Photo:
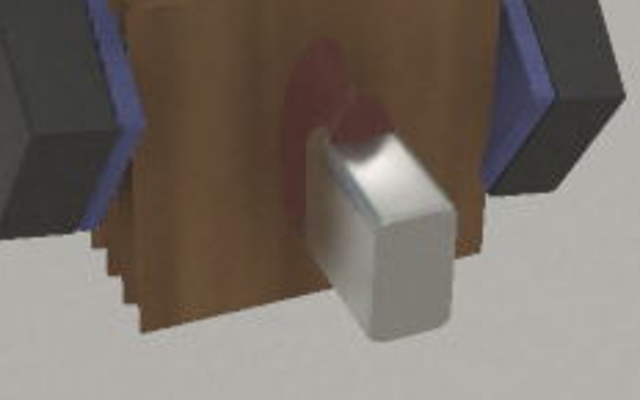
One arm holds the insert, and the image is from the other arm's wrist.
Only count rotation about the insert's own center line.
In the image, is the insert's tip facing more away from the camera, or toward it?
Toward
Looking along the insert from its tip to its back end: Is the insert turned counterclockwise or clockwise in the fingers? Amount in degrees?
Counterclockwise, 8°
